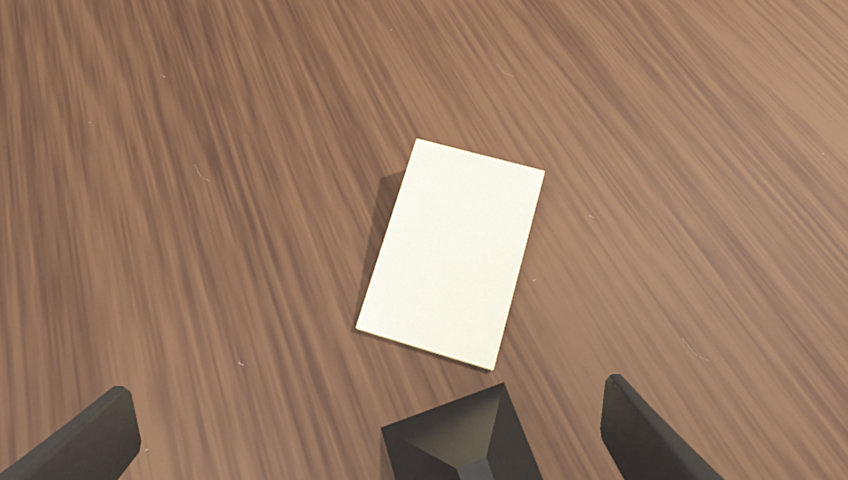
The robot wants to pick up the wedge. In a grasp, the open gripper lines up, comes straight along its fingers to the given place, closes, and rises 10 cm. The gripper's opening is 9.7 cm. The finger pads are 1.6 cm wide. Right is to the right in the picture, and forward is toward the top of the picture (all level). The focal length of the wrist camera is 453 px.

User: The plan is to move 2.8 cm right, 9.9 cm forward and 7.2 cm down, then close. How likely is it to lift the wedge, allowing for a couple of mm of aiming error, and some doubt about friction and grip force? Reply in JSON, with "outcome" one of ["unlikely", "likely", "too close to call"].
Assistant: {"outcome": "unlikely"}
